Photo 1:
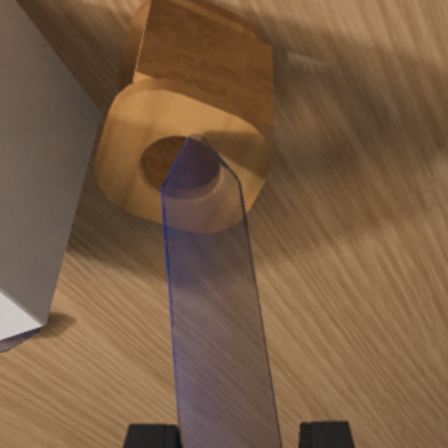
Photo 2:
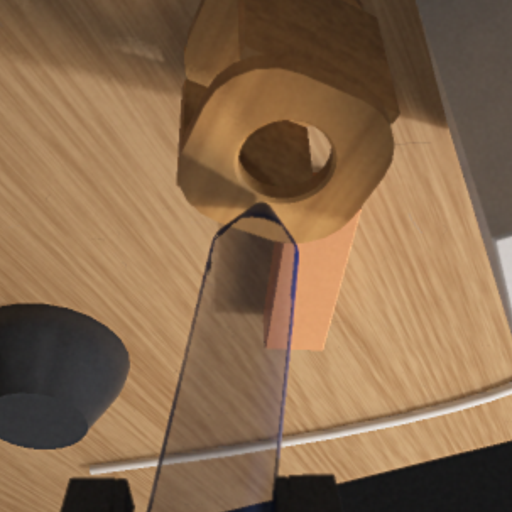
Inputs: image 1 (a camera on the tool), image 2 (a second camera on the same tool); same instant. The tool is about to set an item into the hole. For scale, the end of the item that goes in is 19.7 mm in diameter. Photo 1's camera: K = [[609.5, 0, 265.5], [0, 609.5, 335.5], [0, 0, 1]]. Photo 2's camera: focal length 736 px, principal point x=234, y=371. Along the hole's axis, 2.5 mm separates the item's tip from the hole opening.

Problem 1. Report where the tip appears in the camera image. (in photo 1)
x=195, y=140
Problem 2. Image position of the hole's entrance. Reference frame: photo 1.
x=181, y=171
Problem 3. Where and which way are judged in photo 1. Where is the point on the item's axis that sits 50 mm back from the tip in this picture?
x=214, y=304
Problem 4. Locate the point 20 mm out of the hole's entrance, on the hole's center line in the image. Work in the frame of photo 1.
x=176, y=221
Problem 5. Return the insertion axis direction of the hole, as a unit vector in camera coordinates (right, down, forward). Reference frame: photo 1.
[-0.01, -0.80, 0.60]
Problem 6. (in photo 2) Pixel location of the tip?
x=261, y=210
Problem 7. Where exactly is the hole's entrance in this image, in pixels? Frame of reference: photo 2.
x=285, y=163
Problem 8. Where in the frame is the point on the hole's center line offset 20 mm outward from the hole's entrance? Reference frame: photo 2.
x=290, y=224
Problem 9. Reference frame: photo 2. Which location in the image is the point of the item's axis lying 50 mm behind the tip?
x=237, y=357
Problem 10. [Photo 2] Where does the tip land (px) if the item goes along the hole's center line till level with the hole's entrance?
x=261, y=204
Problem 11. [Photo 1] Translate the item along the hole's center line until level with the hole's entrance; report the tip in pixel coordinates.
x=196, y=135
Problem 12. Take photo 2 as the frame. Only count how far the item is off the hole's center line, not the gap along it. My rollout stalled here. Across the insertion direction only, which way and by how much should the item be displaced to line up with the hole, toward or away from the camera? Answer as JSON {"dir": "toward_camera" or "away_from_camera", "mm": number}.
{"dir": "toward_camera", "mm": 11}
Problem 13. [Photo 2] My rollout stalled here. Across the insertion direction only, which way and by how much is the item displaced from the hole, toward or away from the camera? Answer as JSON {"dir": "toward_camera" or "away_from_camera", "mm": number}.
{"dir": "away_from_camera", "mm": 11}
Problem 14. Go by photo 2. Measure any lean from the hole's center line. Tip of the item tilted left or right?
Right
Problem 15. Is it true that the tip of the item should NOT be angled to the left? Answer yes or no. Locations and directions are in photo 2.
no
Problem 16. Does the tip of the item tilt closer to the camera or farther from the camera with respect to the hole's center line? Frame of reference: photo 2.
Farther
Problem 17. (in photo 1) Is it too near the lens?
Yes
